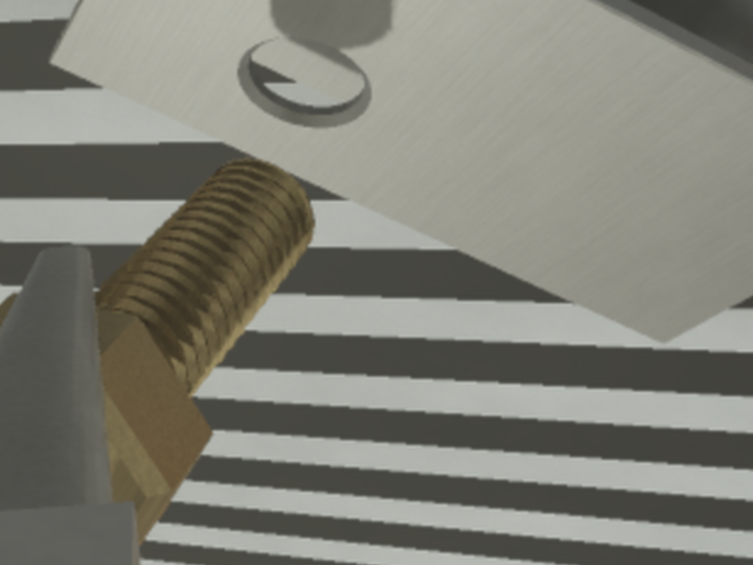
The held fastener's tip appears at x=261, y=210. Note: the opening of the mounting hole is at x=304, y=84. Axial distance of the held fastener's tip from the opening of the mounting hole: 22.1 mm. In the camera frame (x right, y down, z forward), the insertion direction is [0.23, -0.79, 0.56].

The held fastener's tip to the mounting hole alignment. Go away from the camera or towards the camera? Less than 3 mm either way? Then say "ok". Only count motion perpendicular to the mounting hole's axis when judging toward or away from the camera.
ok

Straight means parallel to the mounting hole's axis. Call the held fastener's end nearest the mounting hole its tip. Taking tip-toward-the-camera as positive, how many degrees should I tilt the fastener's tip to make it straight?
22 degrees

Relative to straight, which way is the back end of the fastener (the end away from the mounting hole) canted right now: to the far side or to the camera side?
Camera side

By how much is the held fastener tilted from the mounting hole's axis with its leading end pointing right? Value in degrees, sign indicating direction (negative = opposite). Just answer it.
15

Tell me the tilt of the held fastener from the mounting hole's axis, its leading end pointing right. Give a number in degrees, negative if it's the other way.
15

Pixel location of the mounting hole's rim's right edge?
x=361, y=100

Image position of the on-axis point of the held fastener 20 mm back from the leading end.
x=192, y=287

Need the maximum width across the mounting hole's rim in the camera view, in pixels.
118

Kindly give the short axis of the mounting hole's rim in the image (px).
74

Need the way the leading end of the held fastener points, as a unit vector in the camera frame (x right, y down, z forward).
[0.41, -0.44, 0.80]

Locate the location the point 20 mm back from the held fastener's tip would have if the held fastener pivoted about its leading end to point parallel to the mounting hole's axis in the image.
x=224, y=342

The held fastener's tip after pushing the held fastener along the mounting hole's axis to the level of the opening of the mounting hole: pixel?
x=296, y=82
